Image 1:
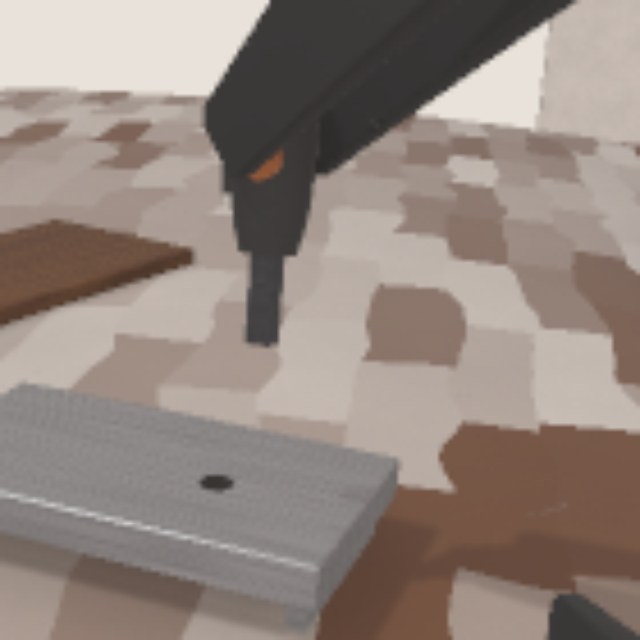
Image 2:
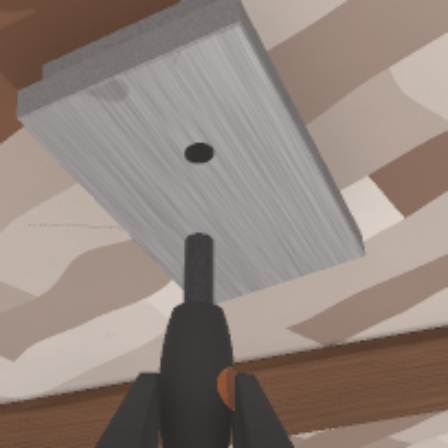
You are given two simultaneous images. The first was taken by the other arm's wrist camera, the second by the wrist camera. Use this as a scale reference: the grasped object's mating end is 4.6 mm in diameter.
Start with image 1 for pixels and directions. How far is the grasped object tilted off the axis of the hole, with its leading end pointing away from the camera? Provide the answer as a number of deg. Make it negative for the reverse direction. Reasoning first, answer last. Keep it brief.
If it were straight, the grasped object would be seen about 71° from end-on
It's seen about 79° from end-on
Its tail end leans 79 - 71 = 8° away from the camera, so its leading end points toward the camera
Final answer: -8
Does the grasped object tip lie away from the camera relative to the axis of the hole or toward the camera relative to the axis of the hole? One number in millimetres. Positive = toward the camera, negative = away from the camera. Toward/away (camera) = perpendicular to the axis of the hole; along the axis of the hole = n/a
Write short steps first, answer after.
Image 1: leading end at (261,343), hole at (216,482)
Image 2: leading end at (199,240), hole at (199,153)
Let g be the gap along the axis, d the offset away from image 1's camera, and s the offset to the right in image 1
s ≈ 5.2 mm
In image 1 it looks 19.2 mm out along the axis: 0.9 g + 0.43 d - 0.01 s = 19.2
In image 2 it looks -1.4 mm across the axis (right is positive): -0.73 d - 0.68 s = -1.4
Solving: g = 22.8 mm, d = -2.9 mm
Final answer: 2.9
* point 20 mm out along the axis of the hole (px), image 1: (223,352)
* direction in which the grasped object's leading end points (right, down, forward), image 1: [-0.07, 0.92, 0.39]
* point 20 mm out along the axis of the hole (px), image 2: (209,247)
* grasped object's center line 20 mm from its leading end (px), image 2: (197,359)
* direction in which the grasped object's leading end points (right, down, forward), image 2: [0.00, -0.93, 0.37]
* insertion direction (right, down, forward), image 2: [-0.10, -0.89, 0.45]
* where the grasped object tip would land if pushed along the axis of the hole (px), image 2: (188,130)
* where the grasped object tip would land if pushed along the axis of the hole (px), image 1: (252,493)
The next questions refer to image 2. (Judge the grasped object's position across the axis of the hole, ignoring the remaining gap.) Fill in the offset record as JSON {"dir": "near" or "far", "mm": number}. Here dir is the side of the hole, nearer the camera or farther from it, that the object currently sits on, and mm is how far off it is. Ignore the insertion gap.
{"dir": "near", "mm": 5.8}
